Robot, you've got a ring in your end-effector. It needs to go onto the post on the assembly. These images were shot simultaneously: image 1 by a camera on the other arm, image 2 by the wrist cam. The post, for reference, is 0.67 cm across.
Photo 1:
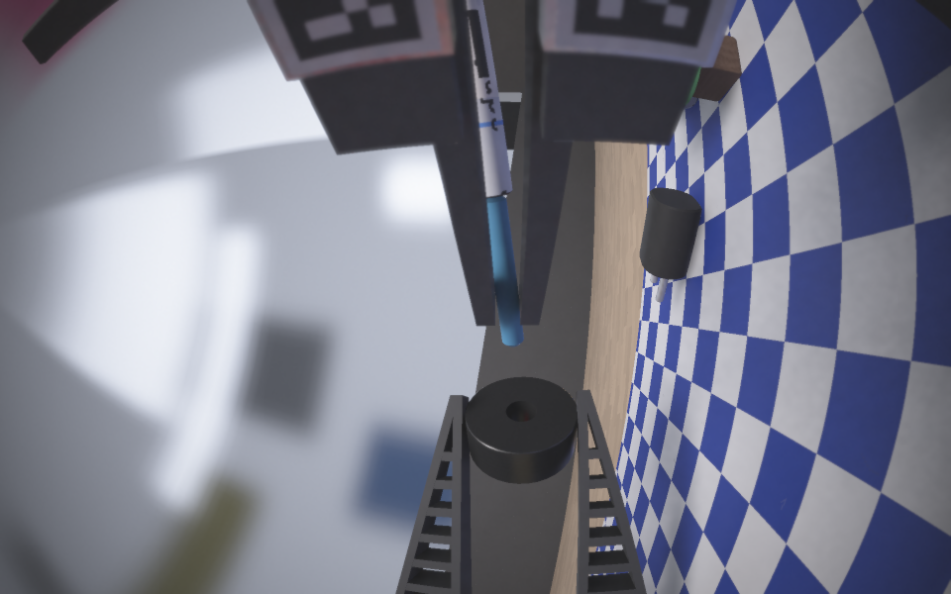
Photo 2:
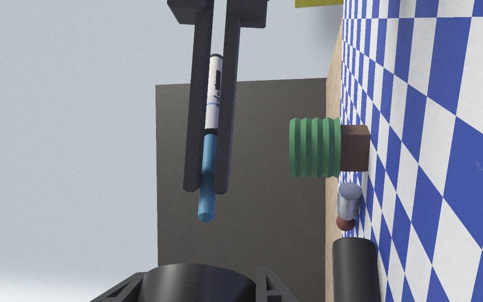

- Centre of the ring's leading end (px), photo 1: (521, 410)
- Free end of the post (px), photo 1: (513, 343)
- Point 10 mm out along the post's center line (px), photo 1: (516, 369)
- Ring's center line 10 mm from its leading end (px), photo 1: (521, 431)
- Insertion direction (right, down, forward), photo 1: [-0.15, -0.89, -0.43]
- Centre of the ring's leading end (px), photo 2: (201, 285)
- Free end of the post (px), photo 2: (205, 220)
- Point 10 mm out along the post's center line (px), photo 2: (204, 243)
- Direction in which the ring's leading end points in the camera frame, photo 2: [0.06, -0.76, 0.65]
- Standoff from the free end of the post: 26.4 mm
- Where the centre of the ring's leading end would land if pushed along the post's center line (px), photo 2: (205, 217)
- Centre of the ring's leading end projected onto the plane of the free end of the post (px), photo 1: (513, 347)

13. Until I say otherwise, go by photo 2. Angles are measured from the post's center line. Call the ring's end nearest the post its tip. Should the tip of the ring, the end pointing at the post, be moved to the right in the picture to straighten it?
No

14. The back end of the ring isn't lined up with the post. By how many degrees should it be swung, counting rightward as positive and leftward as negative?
+4°

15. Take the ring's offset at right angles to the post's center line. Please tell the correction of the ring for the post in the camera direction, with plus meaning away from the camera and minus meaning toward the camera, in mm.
+2.1 mm

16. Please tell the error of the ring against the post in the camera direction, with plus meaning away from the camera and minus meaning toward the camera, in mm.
-2.1 mm

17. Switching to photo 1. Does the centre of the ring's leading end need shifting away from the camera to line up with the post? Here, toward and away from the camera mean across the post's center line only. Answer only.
Yes

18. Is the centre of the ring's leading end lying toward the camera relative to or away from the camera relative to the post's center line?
Toward
